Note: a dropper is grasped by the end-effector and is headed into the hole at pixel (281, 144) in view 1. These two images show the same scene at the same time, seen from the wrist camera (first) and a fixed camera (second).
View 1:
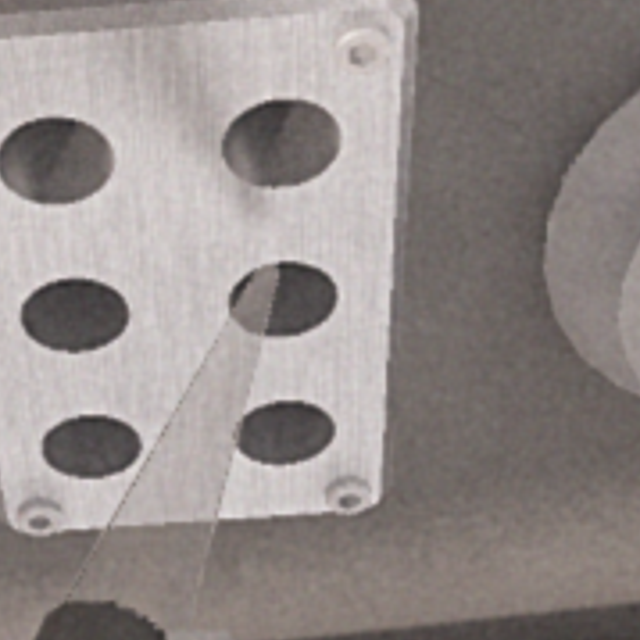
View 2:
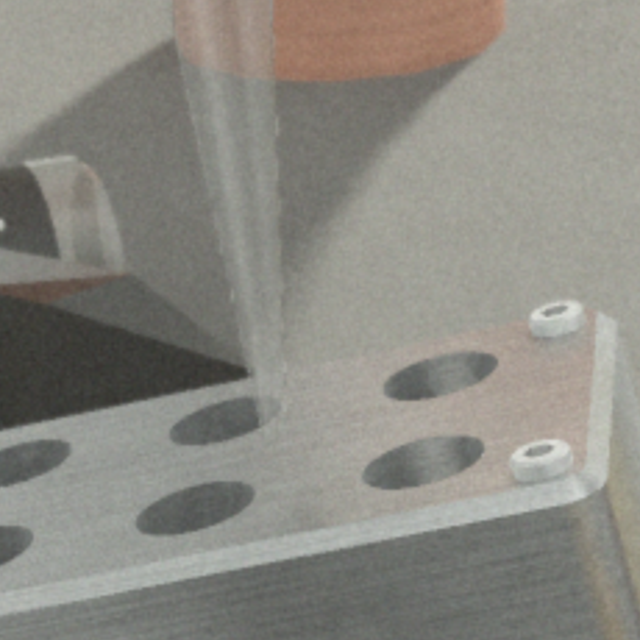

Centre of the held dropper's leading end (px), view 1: (268, 272)
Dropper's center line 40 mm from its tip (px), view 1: (146, 566)
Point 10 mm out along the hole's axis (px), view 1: (292, 215)
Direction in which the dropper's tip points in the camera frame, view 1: [0.33, -0.63, 0.70]
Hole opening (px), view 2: (423, 461)
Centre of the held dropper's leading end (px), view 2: (275, 441)
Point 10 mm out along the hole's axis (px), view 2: (395, 363)
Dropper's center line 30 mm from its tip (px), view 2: (235, 124)
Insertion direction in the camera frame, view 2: [0.28, 0.93, 0.22]
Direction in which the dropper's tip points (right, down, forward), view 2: [0.12, 0.99, -0.10]
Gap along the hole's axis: 4.2 mm
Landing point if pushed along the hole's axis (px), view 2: (287, 482)
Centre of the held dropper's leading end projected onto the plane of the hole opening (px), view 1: (264, 242)
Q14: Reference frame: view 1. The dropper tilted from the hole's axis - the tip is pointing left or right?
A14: Right
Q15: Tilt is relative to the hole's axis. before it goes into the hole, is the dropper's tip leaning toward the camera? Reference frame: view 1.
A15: no
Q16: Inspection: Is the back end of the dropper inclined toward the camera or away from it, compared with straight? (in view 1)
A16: The back end is inclined 7° toward the camera.
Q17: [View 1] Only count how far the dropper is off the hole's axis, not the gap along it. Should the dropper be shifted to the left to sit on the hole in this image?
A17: No
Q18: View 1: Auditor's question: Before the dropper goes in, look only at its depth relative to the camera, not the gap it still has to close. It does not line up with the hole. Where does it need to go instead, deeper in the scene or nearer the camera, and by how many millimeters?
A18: Nearer the camera, 13.1 mm
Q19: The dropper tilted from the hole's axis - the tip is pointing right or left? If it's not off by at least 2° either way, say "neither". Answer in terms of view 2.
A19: Left
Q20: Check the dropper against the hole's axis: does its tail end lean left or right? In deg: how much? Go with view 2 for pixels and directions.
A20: Right, 9°
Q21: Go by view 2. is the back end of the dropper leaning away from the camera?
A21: yes
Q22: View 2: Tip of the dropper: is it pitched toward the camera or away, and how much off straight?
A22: Toward, 19°
